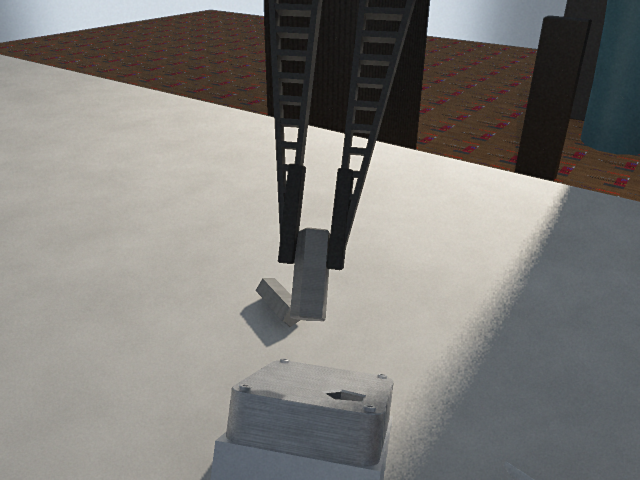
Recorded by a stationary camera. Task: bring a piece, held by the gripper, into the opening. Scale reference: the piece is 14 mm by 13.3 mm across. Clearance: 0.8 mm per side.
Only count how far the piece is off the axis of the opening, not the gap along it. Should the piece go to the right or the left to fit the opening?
It should go to the right.
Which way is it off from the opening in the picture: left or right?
Left
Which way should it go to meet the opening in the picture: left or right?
Right
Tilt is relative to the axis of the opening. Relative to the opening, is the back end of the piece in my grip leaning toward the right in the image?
No
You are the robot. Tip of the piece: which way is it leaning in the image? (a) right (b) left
a
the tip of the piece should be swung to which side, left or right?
left
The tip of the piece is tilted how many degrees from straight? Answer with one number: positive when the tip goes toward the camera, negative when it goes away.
+11°
